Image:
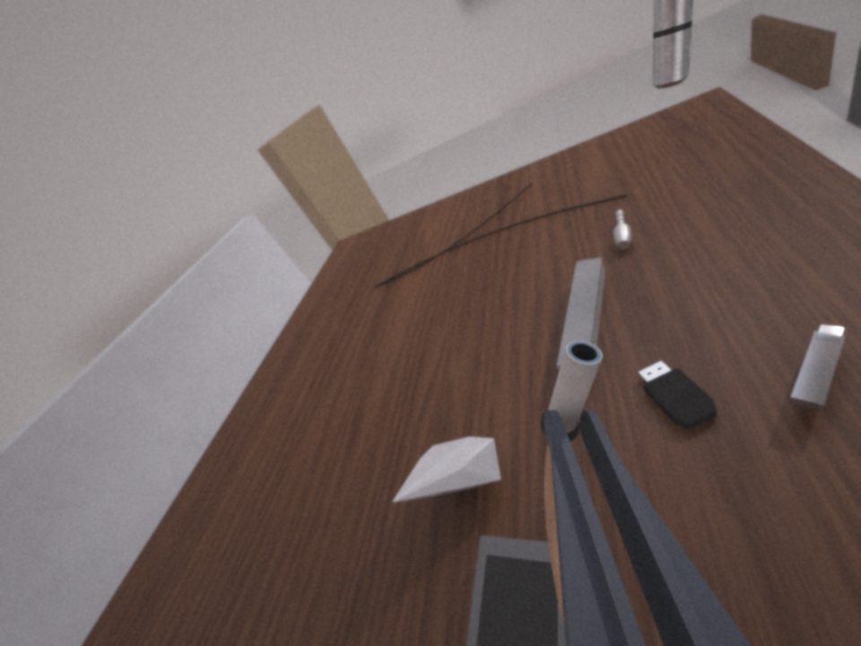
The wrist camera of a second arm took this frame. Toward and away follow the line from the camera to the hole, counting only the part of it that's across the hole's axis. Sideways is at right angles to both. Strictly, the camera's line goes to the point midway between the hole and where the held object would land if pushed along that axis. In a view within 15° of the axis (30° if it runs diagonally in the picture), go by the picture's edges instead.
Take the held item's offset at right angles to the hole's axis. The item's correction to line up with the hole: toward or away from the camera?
Toward

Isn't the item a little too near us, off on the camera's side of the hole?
No

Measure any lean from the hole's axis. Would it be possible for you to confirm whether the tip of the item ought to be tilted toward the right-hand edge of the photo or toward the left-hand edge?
It ought to be tilted toward the left-hand edge.

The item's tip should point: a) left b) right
a

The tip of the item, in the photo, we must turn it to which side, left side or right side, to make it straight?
left
